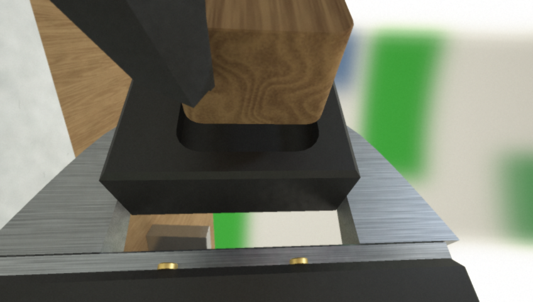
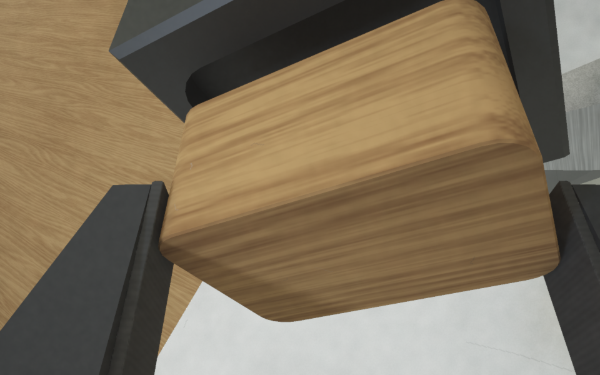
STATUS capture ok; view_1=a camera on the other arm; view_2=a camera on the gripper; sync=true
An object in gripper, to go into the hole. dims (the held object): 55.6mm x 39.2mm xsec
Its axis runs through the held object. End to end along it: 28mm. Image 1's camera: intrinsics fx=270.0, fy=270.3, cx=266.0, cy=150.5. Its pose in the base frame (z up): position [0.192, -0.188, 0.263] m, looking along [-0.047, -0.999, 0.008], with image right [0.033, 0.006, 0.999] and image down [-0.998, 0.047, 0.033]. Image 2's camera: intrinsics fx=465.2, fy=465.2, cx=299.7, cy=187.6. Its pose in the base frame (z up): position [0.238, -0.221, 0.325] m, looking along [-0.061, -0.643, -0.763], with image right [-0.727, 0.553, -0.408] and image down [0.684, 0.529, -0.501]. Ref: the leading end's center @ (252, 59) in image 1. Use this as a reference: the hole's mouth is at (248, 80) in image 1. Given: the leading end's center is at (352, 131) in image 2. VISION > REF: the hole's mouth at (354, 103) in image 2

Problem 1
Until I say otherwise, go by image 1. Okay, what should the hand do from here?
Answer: It's lined up and straight, so push it straight in.
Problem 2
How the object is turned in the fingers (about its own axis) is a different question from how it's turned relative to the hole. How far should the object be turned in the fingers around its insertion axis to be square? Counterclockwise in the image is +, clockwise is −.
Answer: -28°
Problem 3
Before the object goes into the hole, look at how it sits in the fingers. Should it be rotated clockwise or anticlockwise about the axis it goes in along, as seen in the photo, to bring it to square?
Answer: It should be rotated clockwise.
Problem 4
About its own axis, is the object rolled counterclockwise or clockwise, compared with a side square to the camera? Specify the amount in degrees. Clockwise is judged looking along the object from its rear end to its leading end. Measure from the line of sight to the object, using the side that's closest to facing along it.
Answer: Counterclockwise, 3 deg
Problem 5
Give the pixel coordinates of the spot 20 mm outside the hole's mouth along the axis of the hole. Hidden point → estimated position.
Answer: (249, 28)
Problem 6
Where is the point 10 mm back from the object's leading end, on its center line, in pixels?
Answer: (253, 31)
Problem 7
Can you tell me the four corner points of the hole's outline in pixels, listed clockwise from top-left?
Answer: (193, 29), (299, 32), (323, 151), (172, 151)
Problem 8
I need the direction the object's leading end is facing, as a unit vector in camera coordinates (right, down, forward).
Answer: [-0.07, 0.56, 0.83]
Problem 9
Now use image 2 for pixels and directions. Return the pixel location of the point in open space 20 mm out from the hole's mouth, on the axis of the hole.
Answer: (360, 180)
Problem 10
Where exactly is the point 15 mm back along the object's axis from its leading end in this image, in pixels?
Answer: (356, 194)
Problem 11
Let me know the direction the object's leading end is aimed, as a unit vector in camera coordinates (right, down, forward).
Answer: [0.01, -0.81, 0.59]
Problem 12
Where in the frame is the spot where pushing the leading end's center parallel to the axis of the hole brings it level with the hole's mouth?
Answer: (349, 99)
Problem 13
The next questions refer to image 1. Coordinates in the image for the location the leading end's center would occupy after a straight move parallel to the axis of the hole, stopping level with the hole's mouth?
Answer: (252, 80)
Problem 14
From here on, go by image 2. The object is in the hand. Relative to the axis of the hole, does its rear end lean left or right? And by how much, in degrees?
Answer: 0 deg
